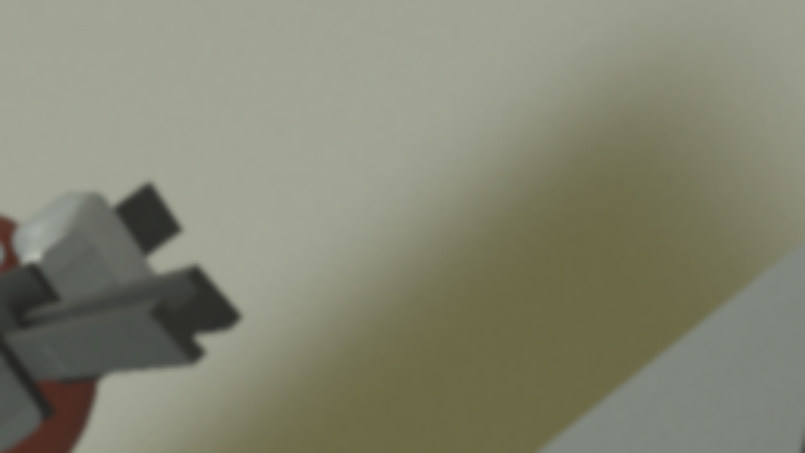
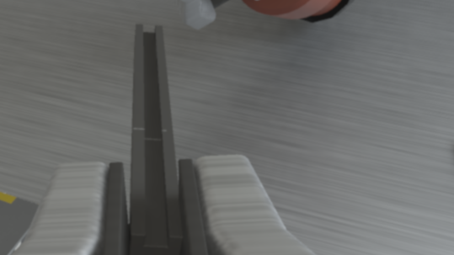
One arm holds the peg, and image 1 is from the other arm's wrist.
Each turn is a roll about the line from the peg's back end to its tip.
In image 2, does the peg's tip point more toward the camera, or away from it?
Away

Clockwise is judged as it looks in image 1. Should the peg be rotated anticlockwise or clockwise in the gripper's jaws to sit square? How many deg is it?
Clockwise, 7.4°

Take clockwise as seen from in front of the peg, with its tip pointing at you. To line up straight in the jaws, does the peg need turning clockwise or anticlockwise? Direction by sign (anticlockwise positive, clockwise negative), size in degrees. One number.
-7.4
